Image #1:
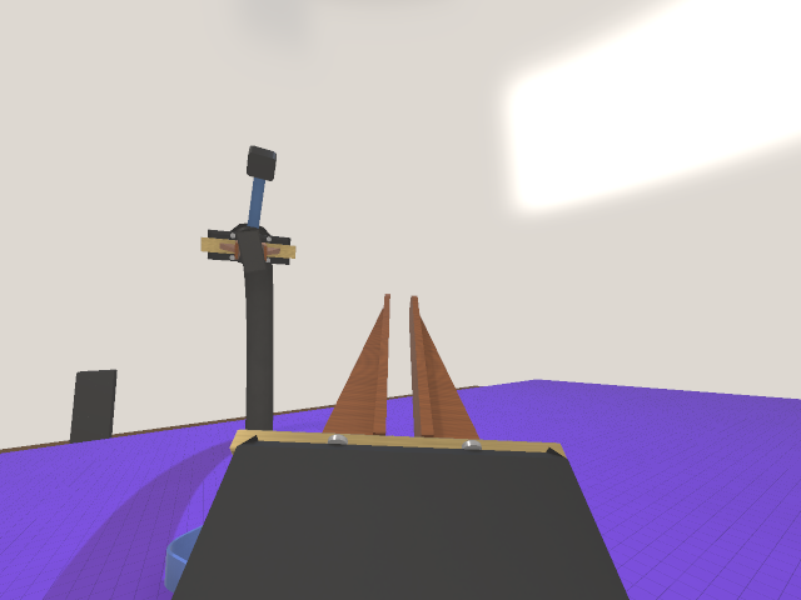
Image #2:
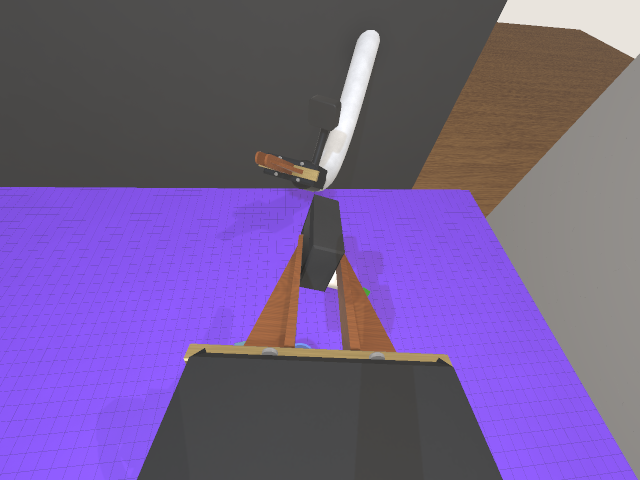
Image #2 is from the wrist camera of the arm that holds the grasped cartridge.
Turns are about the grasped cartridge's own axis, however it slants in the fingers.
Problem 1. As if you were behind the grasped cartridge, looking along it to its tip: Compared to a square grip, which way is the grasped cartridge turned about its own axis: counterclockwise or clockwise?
Clockwise

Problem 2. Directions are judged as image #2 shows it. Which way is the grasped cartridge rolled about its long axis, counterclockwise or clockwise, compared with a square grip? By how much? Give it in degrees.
Clockwise, 13°

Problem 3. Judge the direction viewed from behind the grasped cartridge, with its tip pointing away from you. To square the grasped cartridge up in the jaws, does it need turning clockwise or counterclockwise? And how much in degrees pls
Counterclockwise, 13°
